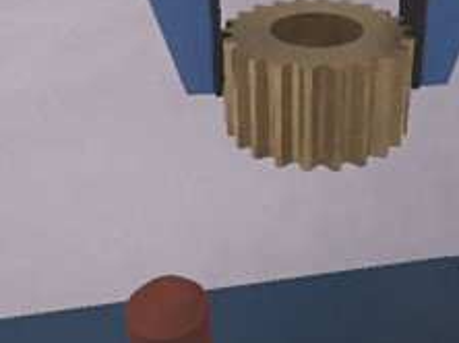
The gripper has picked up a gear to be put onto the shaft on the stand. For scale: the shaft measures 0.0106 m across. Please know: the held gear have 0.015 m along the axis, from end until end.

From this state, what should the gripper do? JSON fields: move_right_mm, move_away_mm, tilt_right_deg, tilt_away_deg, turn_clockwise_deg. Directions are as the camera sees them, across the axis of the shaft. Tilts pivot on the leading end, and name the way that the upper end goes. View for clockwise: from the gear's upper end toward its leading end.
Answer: {"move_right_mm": -21.3, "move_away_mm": -22.8, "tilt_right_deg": 0, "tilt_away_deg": 1, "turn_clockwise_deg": 0}

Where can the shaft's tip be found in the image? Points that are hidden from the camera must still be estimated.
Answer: [165, 293]

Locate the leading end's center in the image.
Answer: [314, 120]

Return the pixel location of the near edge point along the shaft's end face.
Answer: [163, 313]

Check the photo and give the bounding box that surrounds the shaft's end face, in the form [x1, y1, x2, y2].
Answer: [139, 275, 192, 313]

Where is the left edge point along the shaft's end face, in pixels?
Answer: [139, 294]

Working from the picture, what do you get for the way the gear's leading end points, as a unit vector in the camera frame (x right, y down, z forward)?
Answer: [0.02, 0.92, 0.39]

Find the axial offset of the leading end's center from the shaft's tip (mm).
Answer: 10.9 mm

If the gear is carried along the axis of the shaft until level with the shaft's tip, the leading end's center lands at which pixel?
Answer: [314, 181]
